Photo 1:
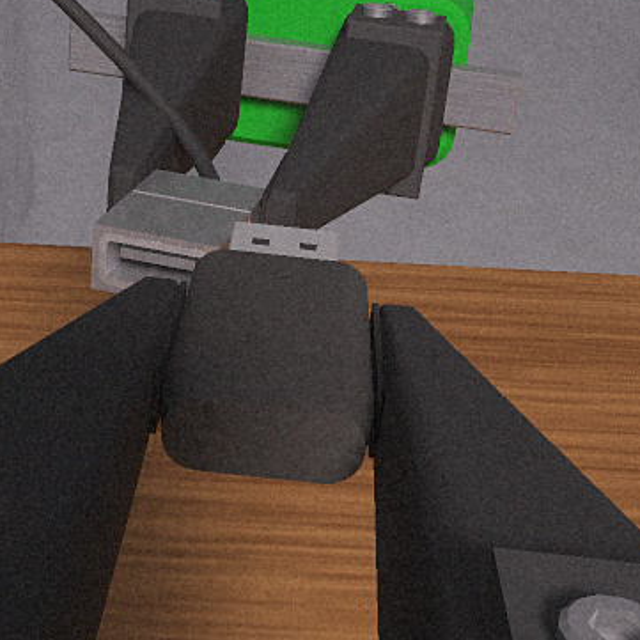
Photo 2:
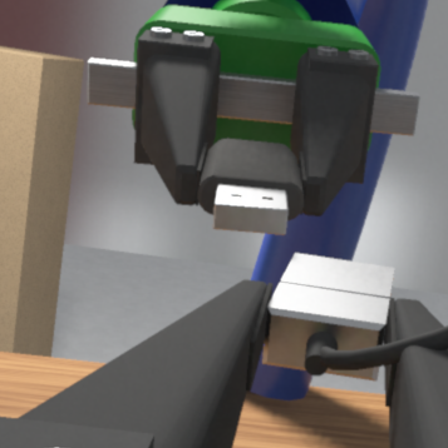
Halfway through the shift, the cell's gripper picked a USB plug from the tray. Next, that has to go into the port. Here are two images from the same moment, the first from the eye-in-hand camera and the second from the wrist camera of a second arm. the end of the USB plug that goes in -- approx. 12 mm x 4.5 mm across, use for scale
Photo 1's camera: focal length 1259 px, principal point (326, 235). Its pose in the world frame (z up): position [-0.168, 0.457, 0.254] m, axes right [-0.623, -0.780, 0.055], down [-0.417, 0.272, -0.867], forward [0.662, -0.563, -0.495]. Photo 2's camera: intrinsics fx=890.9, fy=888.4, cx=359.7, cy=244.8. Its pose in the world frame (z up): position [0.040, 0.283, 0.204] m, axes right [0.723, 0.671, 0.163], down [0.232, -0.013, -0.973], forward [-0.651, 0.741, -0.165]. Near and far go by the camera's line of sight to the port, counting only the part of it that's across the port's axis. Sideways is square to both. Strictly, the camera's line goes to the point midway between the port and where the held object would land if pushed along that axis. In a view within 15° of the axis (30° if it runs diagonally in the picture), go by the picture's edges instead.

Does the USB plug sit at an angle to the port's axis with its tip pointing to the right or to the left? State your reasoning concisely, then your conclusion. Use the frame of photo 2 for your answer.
Tip at (250, 219)
30 mm back along its center line: (252, 173)
If it were straight, that would be at (282, 177)
The difference has a component of 28.5 px to the left
At about 5.14 px/mm, that's 28.5 / 5.14 = 5.5 mm
Its tail end leans asin(5.5 / 30) = 11° that way, so its tip points to the right
=> right
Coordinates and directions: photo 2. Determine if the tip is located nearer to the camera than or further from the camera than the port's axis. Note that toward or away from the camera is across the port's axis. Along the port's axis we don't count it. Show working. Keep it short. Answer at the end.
Photo 2: tip at (250, 219), port at (341, 285)
Photo 1: tip at (284, 244), port at (154, 268)
Let g be the gap along the axis, d the offset away from photo 2's camera, and s the offset to the right in photo 2
s ≈ -18.1 mm
In photo 2 it looks 5.7 mm out along the axis: 0.36 g - 0.92 d - 0.16 s = 5.7
In photo 1 it looks -12.0 mm out along the axis: 0.48 g + 0.51 d + 0.71 s = -12.0
Solving: g = 3.5 mm, d = -1.7 mm
=> nearer
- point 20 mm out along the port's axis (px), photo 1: (93, 334)
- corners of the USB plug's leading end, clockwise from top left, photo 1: (234, 220), (338, 231), (333, 267), (231, 256)
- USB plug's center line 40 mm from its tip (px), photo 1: (266, 416)
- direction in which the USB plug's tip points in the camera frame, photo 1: [0.01, -0.36, 0.93]
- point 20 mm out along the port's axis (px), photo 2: (353, 247)
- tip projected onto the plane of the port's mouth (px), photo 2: (245, 225)
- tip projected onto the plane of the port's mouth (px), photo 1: (291, 233)
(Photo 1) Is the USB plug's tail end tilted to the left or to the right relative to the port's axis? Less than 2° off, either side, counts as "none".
right
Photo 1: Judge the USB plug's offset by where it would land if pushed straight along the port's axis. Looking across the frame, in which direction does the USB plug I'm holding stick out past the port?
To the right.
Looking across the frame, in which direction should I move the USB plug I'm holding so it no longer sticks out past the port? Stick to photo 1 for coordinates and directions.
To the left.
